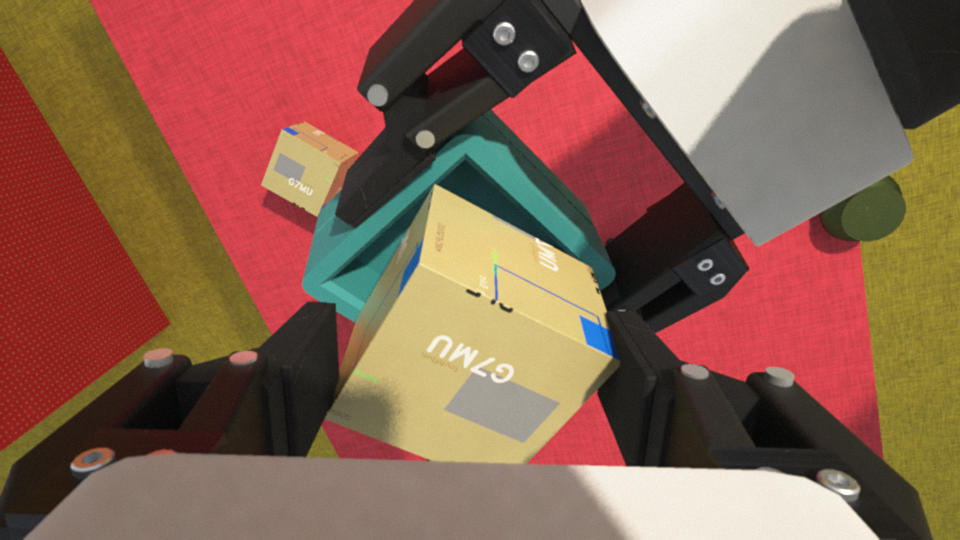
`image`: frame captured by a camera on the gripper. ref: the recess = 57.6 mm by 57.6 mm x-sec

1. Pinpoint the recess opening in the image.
(462, 280)
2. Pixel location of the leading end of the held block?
(470, 293)
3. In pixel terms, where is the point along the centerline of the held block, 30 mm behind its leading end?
(468, 363)
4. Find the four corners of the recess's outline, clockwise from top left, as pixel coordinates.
(329, 284), (465, 162), (590, 276), (460, 367)
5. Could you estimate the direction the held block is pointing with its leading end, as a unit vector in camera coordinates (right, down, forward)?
[0.01, -0.52, 0.85]
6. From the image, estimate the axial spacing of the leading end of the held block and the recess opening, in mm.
12.0 mm
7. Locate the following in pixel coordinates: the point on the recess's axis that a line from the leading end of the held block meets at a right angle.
(465, 306)
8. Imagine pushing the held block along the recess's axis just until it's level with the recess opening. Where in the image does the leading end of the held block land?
(467, 267)
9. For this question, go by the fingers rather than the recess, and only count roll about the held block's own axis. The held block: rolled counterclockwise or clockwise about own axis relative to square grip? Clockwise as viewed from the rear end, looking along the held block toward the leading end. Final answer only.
clockwise
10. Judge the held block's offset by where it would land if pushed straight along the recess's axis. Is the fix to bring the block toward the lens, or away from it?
Away from the lens, 5.0 mm.
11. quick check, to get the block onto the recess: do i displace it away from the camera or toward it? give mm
away from the camera, 5.0 mm
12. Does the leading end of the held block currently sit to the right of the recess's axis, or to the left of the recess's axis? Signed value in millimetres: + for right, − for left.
+2.0
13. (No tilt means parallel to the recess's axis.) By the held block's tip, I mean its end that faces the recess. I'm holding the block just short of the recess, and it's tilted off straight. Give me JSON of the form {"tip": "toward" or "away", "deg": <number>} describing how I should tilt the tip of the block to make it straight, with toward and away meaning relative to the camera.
{"tip": "toward", "deg": 8}
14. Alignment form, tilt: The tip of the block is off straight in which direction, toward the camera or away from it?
The tip is off straight by 8° away from the camera.
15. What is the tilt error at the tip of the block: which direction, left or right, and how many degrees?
Right, 5°
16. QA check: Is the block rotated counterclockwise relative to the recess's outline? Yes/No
Yes
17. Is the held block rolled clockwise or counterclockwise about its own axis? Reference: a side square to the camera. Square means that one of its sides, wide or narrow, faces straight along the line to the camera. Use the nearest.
clockwise
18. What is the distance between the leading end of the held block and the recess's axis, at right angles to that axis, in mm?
5.3 mm
